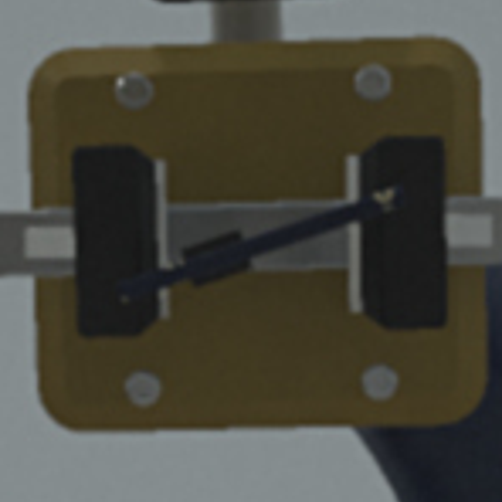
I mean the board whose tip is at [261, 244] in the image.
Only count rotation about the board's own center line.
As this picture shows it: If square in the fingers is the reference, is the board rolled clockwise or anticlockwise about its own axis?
anticlockwise

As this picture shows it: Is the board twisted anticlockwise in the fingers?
yes

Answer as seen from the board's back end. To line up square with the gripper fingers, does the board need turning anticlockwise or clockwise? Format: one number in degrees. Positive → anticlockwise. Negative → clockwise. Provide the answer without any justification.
+17

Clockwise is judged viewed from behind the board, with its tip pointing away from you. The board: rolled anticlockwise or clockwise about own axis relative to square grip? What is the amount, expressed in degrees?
clockwise, 17°
